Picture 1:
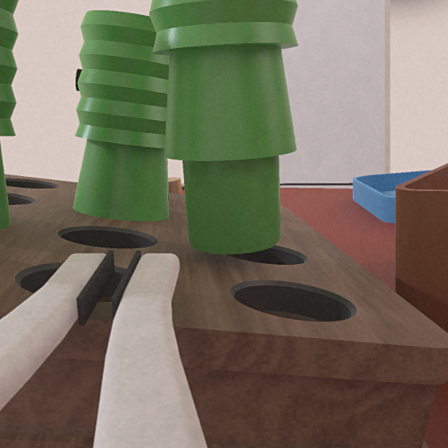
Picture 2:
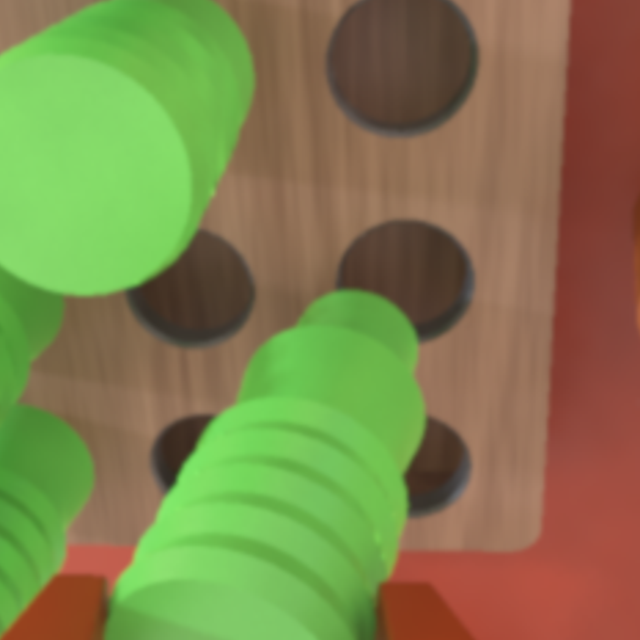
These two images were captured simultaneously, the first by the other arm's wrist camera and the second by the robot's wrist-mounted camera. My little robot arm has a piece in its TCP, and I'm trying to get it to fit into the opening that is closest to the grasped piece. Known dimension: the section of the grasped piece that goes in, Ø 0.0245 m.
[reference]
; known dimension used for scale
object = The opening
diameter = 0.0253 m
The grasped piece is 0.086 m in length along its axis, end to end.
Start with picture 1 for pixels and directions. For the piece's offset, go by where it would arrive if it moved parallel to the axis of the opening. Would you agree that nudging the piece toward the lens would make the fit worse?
Yes

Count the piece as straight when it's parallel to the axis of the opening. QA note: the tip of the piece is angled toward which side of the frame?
Right

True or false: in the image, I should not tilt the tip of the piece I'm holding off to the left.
False

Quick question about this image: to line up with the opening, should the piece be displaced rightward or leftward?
It should be displaced rightward.

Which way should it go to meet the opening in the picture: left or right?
Right

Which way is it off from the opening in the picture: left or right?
Left

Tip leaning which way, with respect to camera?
Away from the camera.

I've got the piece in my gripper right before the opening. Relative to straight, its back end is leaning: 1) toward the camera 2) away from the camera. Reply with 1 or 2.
1

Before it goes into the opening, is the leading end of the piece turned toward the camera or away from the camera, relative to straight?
away
